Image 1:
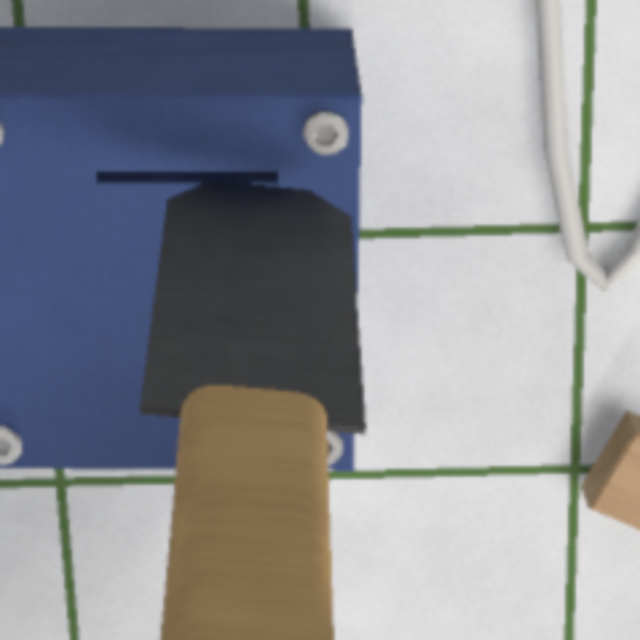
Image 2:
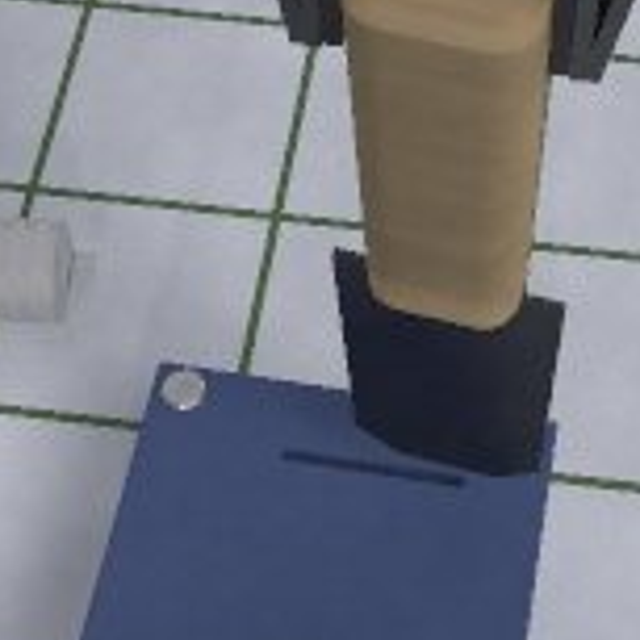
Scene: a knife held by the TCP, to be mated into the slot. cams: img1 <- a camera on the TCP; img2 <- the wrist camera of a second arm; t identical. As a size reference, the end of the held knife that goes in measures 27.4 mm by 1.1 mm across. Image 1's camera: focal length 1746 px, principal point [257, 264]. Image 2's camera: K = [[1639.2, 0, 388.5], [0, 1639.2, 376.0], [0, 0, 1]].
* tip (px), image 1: [259, 186]
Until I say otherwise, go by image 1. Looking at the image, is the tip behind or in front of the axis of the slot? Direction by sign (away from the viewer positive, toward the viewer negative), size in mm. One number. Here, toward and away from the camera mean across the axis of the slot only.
-1.4
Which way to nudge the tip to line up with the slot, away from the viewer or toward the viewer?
away
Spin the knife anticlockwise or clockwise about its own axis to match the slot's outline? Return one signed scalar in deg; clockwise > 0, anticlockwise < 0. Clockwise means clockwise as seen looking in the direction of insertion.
-6
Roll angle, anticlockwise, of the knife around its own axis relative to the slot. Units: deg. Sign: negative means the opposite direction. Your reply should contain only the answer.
-6
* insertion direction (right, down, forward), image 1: [0.01, -0.37, 0.93]
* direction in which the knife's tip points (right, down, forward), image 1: [0.01, -0.49, 0.87]
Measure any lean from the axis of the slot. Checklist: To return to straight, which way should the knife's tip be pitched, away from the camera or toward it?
The tip should be pitched 7° away from the camera.
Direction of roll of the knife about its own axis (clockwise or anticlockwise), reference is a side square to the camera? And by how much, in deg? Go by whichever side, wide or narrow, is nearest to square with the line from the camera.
clockwise, 4°
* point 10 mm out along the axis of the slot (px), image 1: [183, 199]
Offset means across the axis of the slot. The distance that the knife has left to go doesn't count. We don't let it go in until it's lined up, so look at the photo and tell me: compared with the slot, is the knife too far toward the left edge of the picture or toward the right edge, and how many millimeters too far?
Toward the right edge, 11.2 mm
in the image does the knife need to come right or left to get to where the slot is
left
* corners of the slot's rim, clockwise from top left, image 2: [283, 448], [465, 476], [463, 488], [280, 459]
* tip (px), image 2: [447, 463]
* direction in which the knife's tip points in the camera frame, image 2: [0.03, 0.38, 0.92]
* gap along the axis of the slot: 4.9 mm
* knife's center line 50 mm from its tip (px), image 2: [447, 325]
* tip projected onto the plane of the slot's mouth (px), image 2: [446, 478]
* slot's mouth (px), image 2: [372, 468]
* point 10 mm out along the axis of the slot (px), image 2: [371, 437]
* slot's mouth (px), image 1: [187, 177]
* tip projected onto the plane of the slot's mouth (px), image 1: [260, 175]
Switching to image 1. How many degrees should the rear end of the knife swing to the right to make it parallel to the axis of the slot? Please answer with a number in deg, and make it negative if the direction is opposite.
-1
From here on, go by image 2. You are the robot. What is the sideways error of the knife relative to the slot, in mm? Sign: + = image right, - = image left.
+11.1 mm
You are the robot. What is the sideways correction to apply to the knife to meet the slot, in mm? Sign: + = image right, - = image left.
-11.1 mm
